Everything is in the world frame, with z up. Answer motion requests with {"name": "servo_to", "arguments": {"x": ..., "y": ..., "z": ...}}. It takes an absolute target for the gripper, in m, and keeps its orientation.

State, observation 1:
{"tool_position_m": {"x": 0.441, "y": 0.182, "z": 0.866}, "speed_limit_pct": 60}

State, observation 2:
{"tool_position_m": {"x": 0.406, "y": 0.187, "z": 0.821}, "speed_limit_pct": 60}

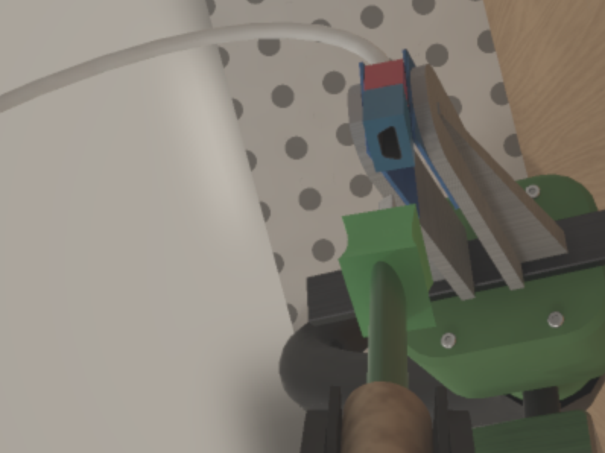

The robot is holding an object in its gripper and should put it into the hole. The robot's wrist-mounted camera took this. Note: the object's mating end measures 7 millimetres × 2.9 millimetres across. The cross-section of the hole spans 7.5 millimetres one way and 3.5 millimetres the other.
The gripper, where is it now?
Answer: {"x": 0.406, "y": 0.187, "z": 0.821}
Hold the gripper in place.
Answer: {"name": "servo_to", "arguments": {"x": 0.406, "y": 0.187, "z": 0.821}}
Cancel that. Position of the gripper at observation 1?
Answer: {"x": 0.441, "y": 0.182, "z": 0.866}
